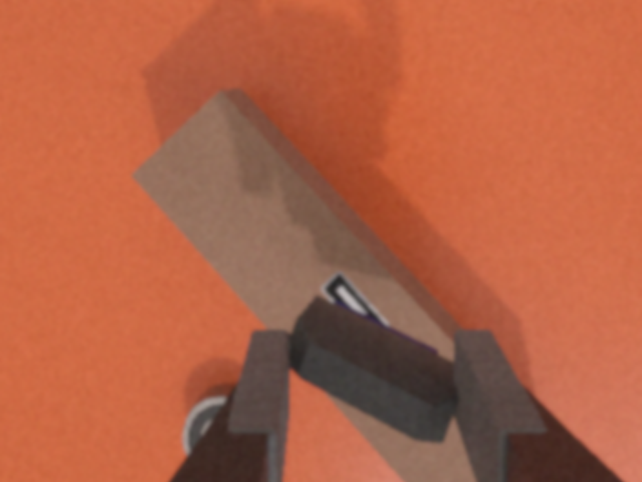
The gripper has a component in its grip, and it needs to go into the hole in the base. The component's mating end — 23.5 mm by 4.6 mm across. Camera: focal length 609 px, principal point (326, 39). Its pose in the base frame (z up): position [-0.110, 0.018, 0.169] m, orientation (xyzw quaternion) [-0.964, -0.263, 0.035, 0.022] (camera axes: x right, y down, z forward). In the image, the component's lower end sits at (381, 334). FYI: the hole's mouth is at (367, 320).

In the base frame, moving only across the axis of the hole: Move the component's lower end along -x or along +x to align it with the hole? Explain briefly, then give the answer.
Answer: Move right ≈ -3.0 mm, along [0.83, 0.55, 0.00]
Move to the far side ≈ 1.4 mm, along [0.55, -0.83, 0.00]
x: -3.0 × 0.83 + 1.4 × 0.55 = -1.7 mm
So: -x
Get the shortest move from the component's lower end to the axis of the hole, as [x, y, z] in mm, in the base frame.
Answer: [-1.8, -2.8, 0.0]
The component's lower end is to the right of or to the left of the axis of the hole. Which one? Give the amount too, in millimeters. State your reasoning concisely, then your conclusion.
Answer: Leading end at (381, 334), hole at (367, 320)
Gap along the axis ≈ 11.0 mm
Pushed straight in, it lands at (380, 314)
Its miss has a component of 13.3 px right
Scale that way ≈ 4.35 px/mm
Offset = 13.3 / 4.35 = 3.1 mm
So: Right, 3.1 mm
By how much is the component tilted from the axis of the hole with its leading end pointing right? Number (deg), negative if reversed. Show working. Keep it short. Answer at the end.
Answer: Leading end at (381, 334)
30 mm back along its center line: (364, 389)
If it were straight, that would be at (387, 411)
The difference has a component of 22.7 px left
At about 6.11 px/mm, that's 22.7 / 6.11 = 3.7 mm
Its rear end leans asin(3.7 / 30) = 7° that way, so its leading end points right
So: 7
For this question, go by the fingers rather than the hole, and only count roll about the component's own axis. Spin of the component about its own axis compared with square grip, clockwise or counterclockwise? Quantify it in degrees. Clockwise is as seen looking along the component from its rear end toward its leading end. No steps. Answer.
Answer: Clockwise, 23°
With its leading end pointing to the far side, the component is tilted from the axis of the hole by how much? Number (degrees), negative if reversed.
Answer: 7
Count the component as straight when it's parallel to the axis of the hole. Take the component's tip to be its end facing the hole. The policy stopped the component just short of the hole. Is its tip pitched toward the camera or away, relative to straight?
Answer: Its tip is pitched away from the camera.
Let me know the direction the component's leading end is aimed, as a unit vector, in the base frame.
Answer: [0.17, -0.03, -0.99]
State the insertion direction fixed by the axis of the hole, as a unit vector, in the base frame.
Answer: [0.00, 0.00, -1.00]
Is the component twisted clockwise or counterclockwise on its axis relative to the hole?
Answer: Counterclockwise
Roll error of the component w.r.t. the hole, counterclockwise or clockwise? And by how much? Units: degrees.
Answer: Counterclockwise, 25°
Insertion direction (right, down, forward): [0.06, 0.06, 1.00]
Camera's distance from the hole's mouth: 15.5 cm
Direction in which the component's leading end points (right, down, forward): [0.18, 0.17, 0.97]
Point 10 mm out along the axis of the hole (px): (367, 339)
